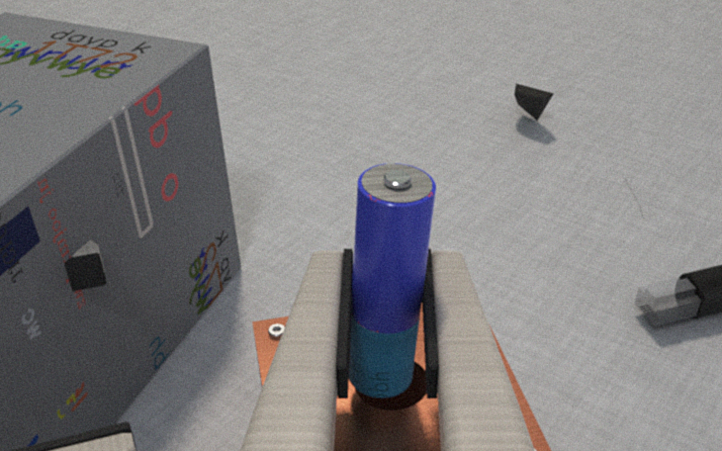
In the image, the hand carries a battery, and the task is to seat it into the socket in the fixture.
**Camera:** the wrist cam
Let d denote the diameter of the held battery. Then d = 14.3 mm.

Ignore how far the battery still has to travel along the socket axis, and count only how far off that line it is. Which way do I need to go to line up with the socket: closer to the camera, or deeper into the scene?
Deeper into the scene.

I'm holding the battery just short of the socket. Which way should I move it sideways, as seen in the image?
Right.

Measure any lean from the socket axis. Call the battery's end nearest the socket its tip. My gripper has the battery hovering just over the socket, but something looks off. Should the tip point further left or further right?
Further right.

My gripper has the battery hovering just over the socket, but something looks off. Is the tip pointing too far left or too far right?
Too far left.
